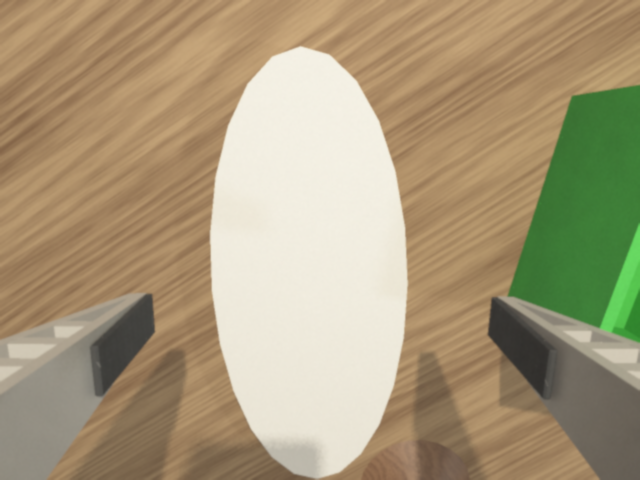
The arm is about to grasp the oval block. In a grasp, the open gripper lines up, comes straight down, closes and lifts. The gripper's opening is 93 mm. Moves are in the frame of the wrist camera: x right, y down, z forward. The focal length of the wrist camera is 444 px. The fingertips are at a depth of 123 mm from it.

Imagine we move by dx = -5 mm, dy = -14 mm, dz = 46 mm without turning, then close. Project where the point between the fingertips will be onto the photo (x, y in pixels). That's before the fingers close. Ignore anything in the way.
(309, 257)

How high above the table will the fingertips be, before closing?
21 mm

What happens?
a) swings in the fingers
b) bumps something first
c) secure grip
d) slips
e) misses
e

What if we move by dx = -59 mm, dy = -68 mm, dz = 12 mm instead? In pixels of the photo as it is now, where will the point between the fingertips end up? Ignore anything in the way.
(127, 83)

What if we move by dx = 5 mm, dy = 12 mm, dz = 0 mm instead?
(339, 356)

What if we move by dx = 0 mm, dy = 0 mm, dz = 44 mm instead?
(321, 295)

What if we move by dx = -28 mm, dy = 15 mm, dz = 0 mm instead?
(223, 369)

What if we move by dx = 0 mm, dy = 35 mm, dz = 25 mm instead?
(322, 405)

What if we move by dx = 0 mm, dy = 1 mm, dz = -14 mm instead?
(322, 326)

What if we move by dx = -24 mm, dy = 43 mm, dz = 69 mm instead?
(265, 386)
